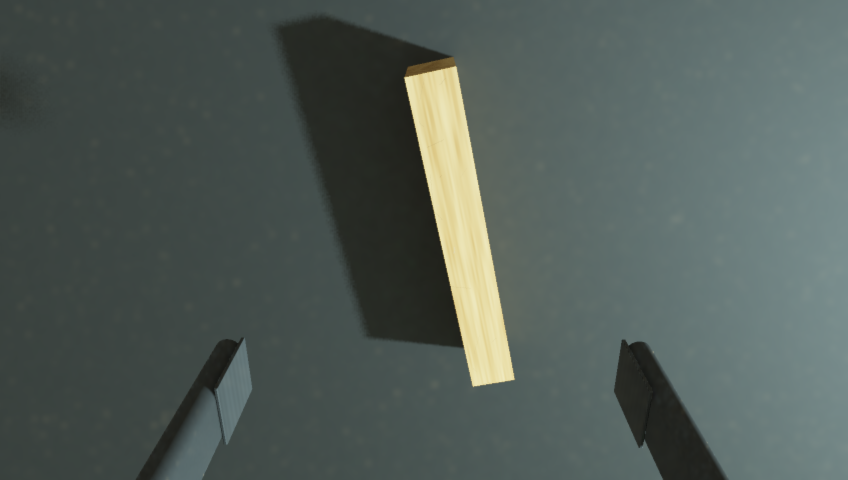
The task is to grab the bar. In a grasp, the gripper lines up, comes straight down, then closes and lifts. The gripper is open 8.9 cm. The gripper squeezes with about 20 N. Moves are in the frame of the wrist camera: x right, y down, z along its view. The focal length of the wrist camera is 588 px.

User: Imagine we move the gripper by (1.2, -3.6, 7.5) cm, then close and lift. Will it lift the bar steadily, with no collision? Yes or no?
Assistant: Yes

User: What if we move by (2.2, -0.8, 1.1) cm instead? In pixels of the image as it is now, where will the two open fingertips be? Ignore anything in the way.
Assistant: (344, 322) and (686, 323)

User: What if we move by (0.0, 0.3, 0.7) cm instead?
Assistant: (257, 367) and (607, 369)

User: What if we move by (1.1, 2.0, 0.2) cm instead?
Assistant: (296, 441) and (660, 444)

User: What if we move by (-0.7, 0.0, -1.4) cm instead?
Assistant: (196, 374) and (603, 377)

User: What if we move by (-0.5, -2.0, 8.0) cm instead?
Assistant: (297, 265) and (533, 265)

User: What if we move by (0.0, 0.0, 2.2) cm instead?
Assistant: (272, 346) and (591, 348)

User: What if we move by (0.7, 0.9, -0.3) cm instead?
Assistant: (276, 404) and (653, 407)
